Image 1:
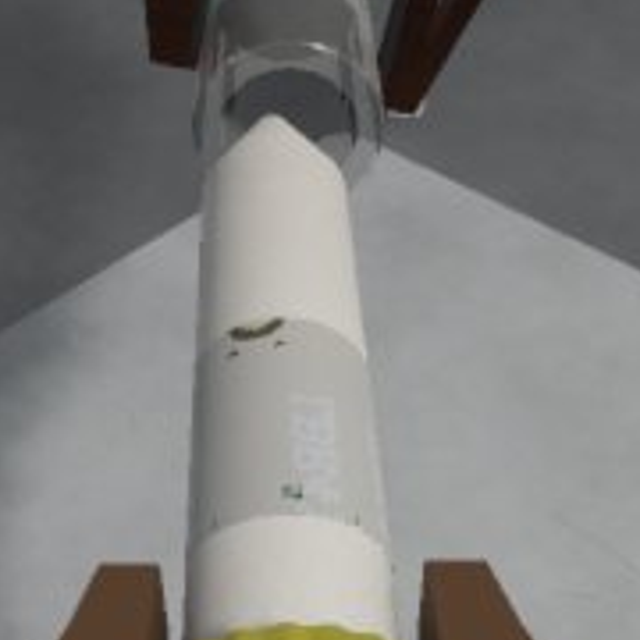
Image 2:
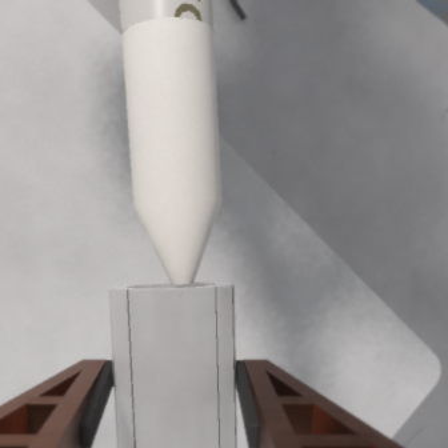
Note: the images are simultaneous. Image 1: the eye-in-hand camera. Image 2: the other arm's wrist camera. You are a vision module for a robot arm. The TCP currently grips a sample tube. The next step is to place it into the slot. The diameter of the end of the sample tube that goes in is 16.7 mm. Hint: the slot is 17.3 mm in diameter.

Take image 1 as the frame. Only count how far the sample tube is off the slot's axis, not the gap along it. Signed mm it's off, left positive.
2.1 mm
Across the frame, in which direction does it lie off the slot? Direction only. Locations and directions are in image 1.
left
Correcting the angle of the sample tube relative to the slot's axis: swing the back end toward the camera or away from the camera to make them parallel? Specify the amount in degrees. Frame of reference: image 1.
2 degrees toward
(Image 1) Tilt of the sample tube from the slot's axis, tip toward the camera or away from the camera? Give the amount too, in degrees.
2 degrees toward
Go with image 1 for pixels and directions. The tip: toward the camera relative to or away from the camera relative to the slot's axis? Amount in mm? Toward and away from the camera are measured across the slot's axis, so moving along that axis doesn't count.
0.3 mm toward
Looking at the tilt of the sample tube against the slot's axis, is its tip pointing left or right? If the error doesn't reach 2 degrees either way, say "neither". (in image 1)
neither
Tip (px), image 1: [271, 129]
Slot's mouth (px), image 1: [288, 130]
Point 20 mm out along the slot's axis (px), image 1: [290, 221]
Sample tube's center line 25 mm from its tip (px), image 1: [276, 252]
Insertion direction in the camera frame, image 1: [0.00, -0.64, 0.77]
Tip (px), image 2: [182, 284]
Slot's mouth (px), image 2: [171, 285]
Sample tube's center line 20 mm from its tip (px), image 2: [176, 177]
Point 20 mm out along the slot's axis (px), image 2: [167, 178]
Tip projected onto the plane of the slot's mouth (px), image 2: [182, 285]
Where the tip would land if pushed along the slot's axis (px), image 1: [271, 128]
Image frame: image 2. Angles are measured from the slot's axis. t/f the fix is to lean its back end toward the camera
true
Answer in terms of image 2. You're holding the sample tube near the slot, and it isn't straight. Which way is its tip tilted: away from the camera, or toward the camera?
toward
